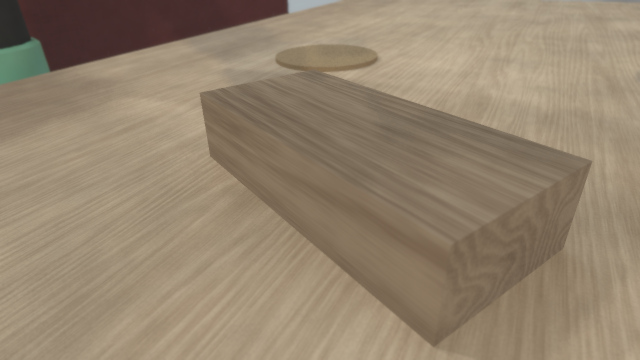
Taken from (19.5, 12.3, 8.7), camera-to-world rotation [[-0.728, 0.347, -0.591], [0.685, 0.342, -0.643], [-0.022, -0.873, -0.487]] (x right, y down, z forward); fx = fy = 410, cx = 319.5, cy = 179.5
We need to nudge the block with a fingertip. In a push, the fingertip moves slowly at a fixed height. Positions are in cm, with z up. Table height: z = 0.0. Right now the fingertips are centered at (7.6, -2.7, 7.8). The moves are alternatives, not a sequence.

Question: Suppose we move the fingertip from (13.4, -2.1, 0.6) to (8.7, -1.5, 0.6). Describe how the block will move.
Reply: It slides, and turns clockwise by about 20° (seen from above).

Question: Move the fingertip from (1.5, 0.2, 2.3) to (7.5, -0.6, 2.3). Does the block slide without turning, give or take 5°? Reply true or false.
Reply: false

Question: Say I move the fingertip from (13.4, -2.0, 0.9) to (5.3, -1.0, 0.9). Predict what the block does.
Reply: It slides, and turns clockwise by about 40° (seen from above).
